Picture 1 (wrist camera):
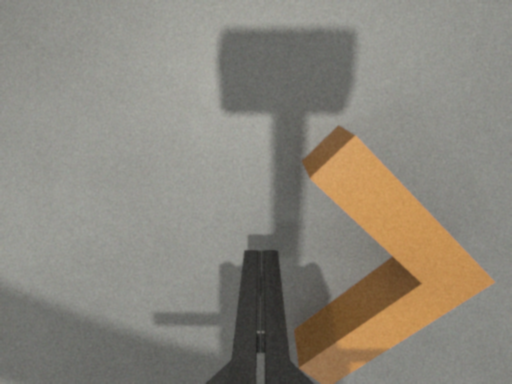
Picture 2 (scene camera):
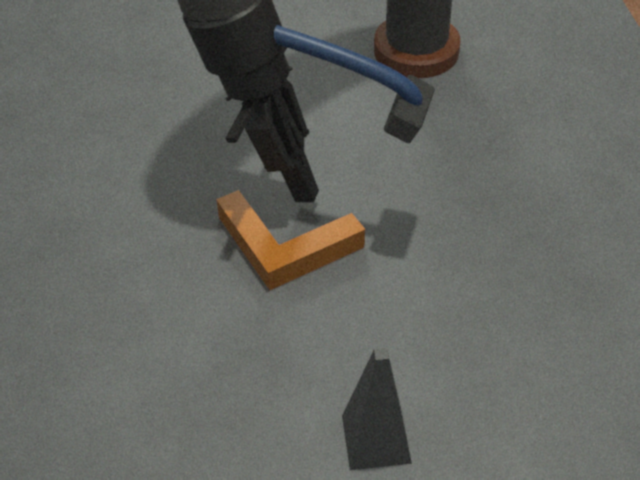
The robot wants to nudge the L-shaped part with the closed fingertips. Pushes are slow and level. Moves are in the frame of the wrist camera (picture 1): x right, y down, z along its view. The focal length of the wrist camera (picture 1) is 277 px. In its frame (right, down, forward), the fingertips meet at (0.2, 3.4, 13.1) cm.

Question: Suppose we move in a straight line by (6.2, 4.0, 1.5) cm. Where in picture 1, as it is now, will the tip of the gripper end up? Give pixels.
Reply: (377, 331)

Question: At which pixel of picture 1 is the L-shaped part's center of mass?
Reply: (379, 269)

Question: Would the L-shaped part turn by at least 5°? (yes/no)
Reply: yes

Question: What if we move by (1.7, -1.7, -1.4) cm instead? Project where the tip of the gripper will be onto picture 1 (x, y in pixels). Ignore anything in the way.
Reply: (300, 230)

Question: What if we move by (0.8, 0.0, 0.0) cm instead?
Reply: (278, 262)
